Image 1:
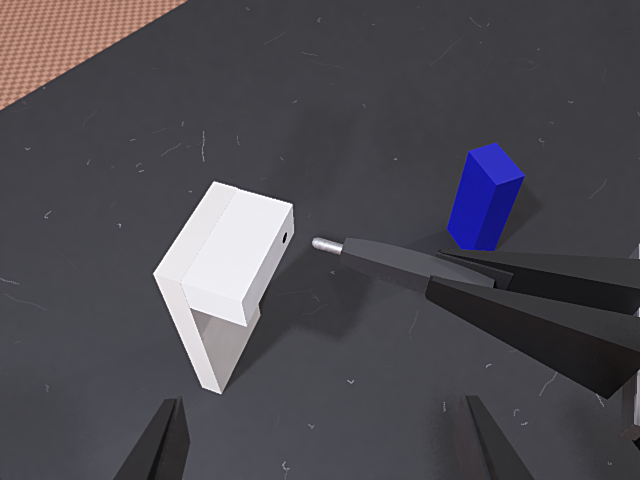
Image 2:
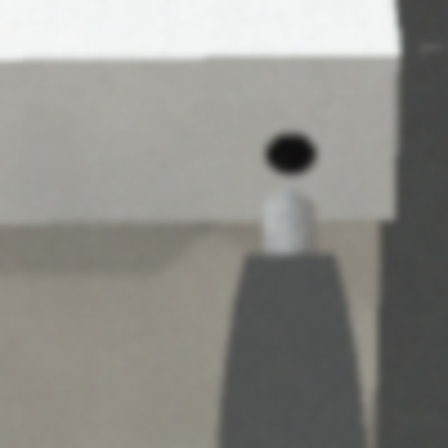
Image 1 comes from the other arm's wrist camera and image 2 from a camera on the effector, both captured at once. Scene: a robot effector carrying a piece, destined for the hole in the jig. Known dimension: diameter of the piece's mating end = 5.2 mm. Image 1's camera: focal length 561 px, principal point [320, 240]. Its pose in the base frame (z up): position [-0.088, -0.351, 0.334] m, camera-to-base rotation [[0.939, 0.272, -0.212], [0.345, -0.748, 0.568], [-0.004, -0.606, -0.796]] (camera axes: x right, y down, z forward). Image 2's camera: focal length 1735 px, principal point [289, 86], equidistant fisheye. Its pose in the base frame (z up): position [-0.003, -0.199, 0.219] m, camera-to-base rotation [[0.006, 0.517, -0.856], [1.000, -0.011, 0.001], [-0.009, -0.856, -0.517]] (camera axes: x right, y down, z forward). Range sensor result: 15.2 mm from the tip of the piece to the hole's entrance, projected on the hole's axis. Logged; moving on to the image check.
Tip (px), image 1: [313, 241]
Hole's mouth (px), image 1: [284, 237]
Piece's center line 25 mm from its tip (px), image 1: [362, 255]
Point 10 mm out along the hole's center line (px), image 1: [303, 243]
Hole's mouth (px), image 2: [291, 154]
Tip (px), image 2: [289, 202]
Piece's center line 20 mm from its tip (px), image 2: [291, 326]
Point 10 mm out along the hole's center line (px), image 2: [291, 206]
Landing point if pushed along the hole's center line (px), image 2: [288, 122]
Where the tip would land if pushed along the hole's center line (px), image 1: [284, 233]
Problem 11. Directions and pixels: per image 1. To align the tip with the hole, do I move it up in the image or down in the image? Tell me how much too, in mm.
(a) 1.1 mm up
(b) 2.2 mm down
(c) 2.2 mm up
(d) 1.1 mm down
b
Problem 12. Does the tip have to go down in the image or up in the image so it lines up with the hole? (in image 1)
Down
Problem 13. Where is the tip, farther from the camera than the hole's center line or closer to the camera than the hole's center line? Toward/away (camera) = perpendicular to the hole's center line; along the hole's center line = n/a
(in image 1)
Closer
